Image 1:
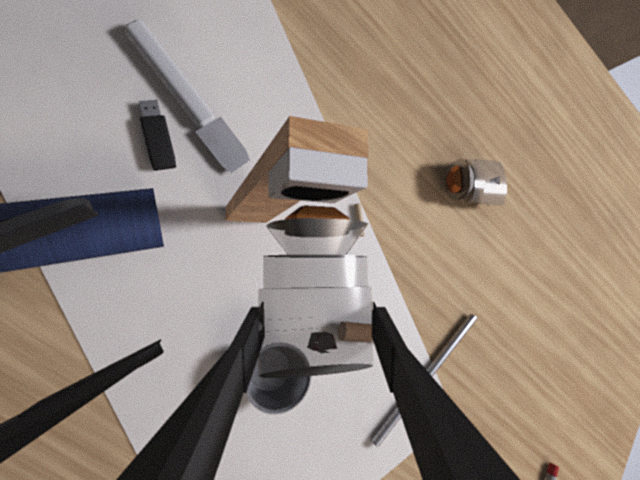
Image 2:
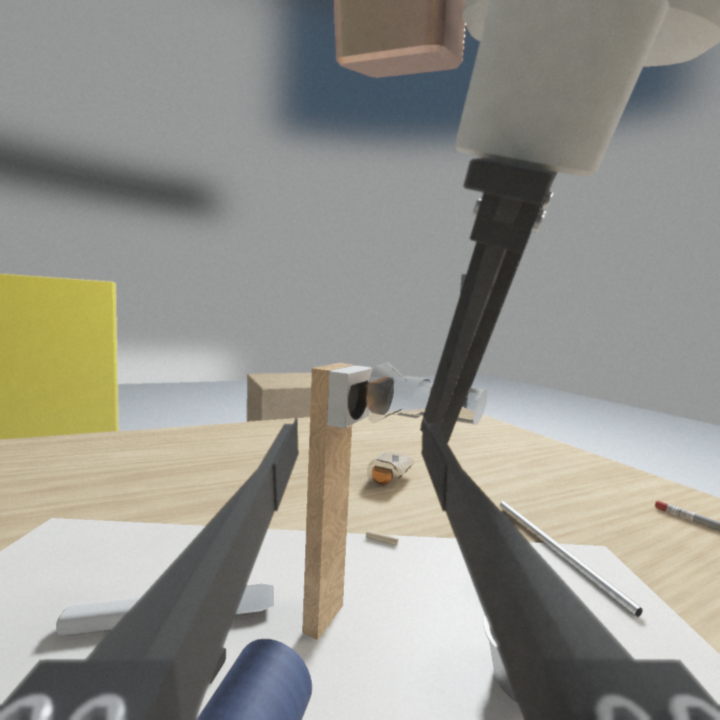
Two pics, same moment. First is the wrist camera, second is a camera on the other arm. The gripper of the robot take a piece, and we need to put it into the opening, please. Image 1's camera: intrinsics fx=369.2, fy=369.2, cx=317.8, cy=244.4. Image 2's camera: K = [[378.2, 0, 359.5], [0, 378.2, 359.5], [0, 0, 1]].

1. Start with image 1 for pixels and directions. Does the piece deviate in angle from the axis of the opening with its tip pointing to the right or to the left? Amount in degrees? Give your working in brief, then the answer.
Tip at (316, 208)
50 mm back along its center line: (318, 343)
If it were straight, that would be at (316, 343)
The difference has a component of 1.9 px to the right
At about 2.75 px/mm, that's 1.9 / 2.75 = 0.7 mm
Its tail end leans asin(0.7 / 50) = 1° that way, so its tip points to the left
Answer: Left, 1°
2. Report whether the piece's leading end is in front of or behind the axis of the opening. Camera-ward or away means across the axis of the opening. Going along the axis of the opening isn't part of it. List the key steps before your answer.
Image 1: tip at (316, 208), opening at (314, 193)
Image 2: tip at (369, 390), opening at (359, 396)
Let g be the gap along the axis, d the offset away from image 1's camera, and s the offset to the right in image 1
s ≈ 0.7 mm
In image 1 it looks 5.5 mm out along the axis: 0.97 g + 0.24 d = 5.5
In image 2 it looks -4.1 mm across the axis (down is positive): 0.82 d - 0.57 s = -4.1
Solving: g = 6.8 mm, d = -4.5 mm
Answer: In front
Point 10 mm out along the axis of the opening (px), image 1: (314, 218)
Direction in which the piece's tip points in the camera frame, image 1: [-0.01, -0.99, 0.10]
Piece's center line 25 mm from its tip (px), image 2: (413, 396)
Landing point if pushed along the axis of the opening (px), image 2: (358, 388)
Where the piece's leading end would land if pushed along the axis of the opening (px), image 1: (316, 190)
